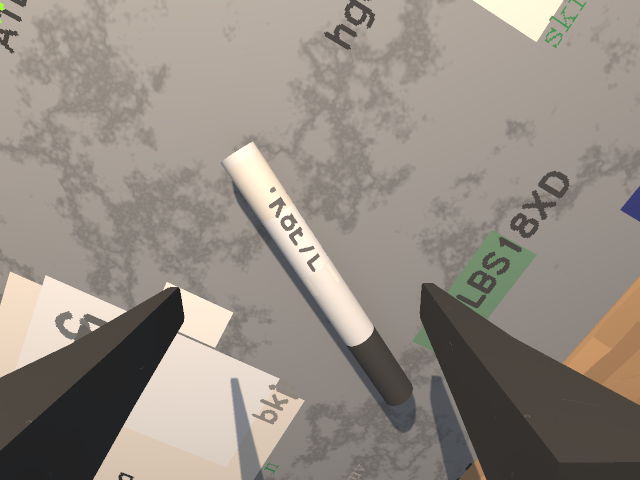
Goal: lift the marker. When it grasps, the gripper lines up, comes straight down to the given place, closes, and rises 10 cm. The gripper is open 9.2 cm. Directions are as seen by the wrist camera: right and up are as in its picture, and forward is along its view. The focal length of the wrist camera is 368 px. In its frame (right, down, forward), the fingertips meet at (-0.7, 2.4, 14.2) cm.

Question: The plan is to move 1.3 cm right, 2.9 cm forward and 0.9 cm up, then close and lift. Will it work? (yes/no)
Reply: yes
